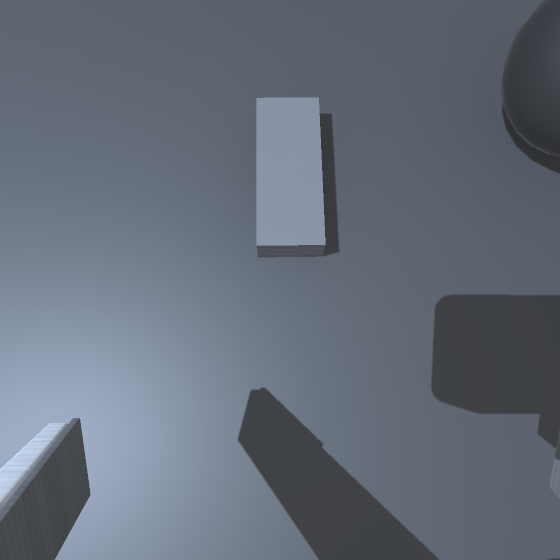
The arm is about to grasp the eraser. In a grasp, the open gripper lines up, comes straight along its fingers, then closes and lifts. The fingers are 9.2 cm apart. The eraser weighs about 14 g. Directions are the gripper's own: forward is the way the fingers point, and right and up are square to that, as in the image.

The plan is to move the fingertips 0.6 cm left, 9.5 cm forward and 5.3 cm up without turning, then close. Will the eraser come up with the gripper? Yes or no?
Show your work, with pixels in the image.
Open fingertips: (159, 169) and (404, 167)
Their height above the table: 0.7 cm
Way in: clear.
The fingers overlap it by 1.2 cm from their tips.
Width at the pads: 2.2 cm
Once gripped, the pads press on it head-on.
Weight: about 14 g
Center of mass: (288, 176)
The pads can hold that.
Answer: Yes

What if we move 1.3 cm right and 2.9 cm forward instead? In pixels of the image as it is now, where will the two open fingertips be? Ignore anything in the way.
(181, 383) and (534, 378)

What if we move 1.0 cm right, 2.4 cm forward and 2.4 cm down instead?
(171, 476) and (521, 470)

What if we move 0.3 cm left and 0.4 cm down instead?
(70, 474) and (534, 467)
